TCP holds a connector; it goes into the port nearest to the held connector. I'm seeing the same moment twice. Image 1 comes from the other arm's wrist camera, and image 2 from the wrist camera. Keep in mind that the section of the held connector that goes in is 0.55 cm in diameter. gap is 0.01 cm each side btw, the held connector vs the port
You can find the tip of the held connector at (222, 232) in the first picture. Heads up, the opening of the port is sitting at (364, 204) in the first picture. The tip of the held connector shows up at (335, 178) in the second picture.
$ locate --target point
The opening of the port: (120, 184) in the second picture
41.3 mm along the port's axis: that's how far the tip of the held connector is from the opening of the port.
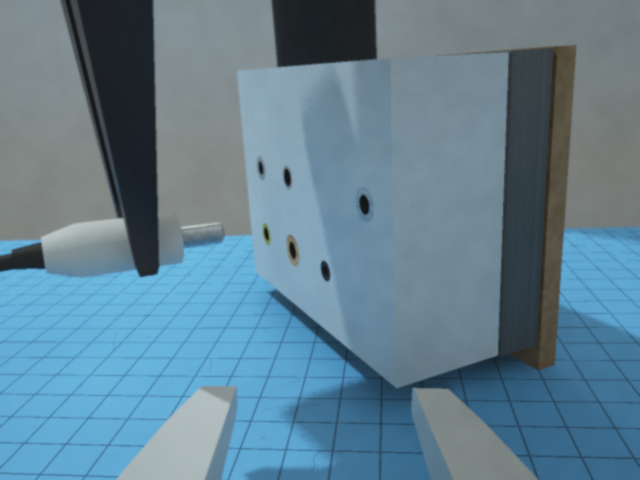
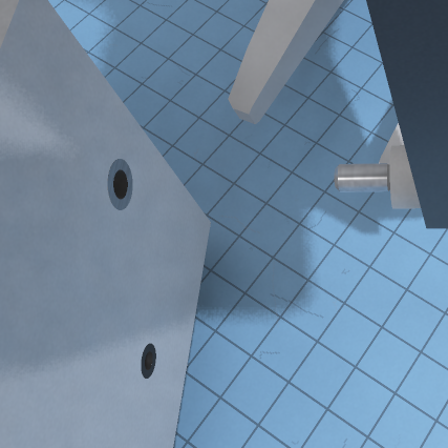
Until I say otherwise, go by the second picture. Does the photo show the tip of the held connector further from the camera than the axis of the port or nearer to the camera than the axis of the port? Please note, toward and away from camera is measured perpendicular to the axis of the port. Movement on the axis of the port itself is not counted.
Further
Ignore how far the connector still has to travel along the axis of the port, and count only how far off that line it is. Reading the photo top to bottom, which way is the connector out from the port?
Toward the top
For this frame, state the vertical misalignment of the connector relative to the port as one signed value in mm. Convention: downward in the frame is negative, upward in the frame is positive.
+1.2 mm
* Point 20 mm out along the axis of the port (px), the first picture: (298, 215)
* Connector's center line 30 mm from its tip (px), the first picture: (92, 248)
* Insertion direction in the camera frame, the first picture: [0.90, -0.17, 0.40]
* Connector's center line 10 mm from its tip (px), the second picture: (387, 177)
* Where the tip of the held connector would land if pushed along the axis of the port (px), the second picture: (123, 178)
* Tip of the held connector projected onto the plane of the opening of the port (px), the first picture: (367, 207)
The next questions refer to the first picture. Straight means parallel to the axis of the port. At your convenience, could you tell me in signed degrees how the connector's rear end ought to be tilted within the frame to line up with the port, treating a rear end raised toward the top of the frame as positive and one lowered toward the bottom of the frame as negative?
-2.2°
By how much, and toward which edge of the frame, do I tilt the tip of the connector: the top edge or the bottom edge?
2.2° toward the top edge
